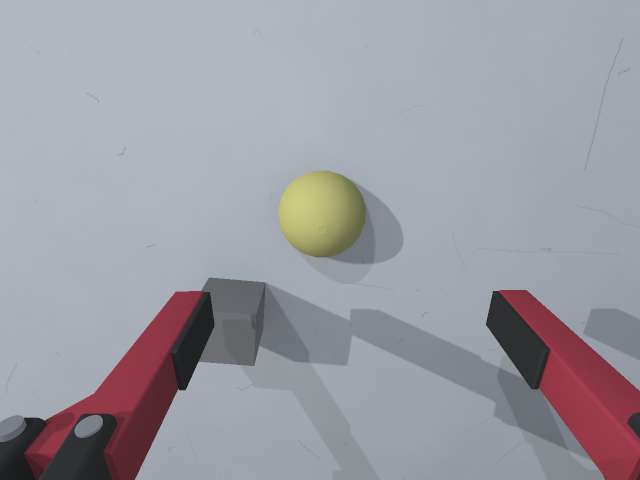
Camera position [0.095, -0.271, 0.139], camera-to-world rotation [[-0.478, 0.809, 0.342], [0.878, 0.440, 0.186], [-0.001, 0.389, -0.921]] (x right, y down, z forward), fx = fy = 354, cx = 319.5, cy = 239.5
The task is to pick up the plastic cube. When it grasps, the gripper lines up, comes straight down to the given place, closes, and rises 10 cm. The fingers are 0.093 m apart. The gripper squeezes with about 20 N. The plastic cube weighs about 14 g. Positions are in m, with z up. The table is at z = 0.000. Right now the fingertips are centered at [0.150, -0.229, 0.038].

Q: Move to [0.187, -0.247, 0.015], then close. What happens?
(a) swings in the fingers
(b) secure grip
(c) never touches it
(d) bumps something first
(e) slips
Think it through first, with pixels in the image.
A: Open fingertips: [157, 325] and [376, 325]
Their height above the table: 0.015 m
Way in: clear.
The fingers overlap it by 0.010 m from their tips.
Width at the pads: 0.025 m
Once gripped, the pads press on it head-on.
Weight: about 14 g
Center of mass: [230, 319], 0.001 m horizontally from the middle of where it's gripped
The pads can hold that.
Answer: b
